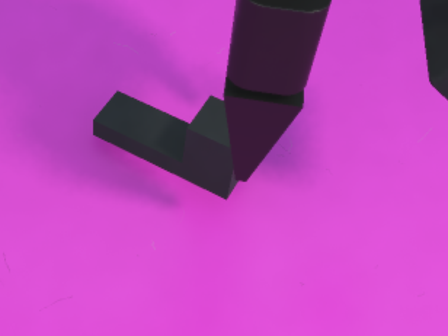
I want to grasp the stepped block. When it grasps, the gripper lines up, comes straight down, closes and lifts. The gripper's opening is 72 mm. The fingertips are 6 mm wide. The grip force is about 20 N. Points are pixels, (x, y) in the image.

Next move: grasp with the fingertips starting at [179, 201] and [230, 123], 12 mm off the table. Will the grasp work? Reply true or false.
true
